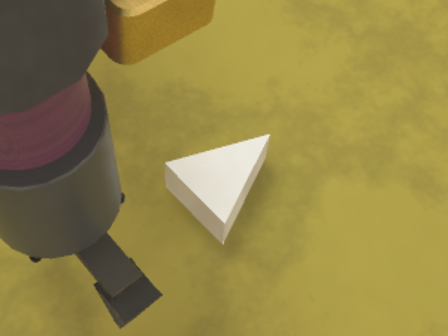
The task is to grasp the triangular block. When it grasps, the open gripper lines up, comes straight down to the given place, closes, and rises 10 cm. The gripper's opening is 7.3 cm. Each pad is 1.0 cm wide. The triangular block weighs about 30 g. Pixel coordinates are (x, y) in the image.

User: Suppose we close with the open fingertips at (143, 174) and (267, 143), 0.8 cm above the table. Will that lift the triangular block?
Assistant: No
